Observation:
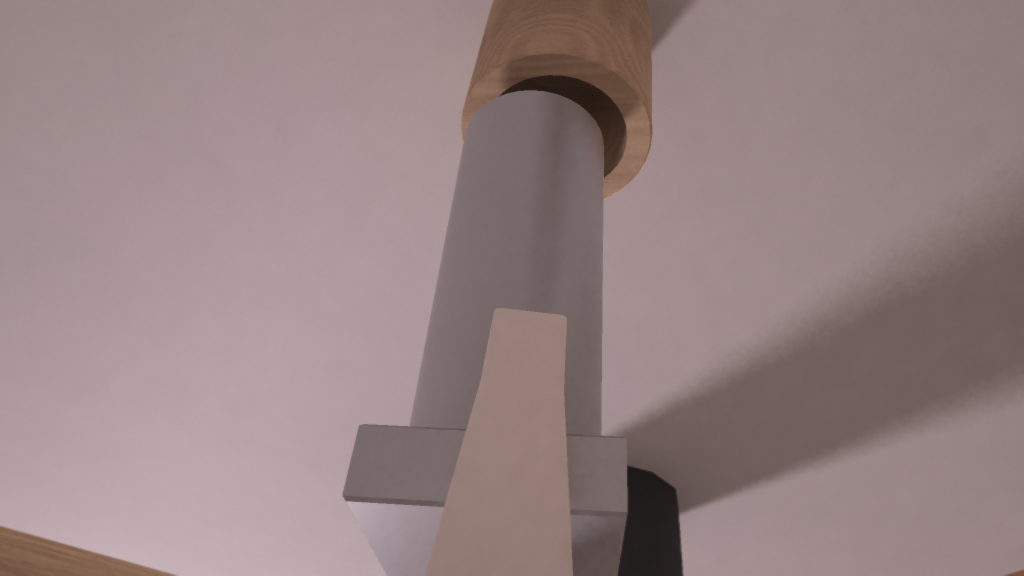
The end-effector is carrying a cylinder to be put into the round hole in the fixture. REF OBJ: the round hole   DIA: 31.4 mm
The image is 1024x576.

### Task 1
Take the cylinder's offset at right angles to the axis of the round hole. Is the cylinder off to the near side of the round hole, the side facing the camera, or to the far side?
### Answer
near

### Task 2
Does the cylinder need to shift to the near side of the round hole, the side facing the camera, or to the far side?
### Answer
far

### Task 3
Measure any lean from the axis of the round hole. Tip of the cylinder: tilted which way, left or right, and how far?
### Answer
2° to the left

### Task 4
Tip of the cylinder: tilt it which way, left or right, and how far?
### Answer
2° to the right

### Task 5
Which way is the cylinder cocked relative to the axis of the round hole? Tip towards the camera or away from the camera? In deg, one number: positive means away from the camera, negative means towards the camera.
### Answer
-2

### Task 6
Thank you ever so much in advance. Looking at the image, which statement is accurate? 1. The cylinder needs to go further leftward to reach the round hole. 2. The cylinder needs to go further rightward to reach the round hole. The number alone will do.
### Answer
2

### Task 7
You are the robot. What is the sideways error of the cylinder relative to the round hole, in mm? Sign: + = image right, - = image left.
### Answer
-4.2 mm
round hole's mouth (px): (555, 137)
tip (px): (533, 148)
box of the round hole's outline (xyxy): [484, 75, 626, 191]
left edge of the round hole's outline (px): (484, 127)
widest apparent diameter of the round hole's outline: 142 px
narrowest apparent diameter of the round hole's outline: 115 px
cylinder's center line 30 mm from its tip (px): (523, 255)
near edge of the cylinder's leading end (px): (541, 91)
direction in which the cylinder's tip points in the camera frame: [0.08, -0.77, 0.63]
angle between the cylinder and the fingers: 13°
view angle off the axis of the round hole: 37°

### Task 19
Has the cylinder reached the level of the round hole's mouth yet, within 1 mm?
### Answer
no
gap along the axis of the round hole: 7.8 mm
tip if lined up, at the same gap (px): (552, 160)
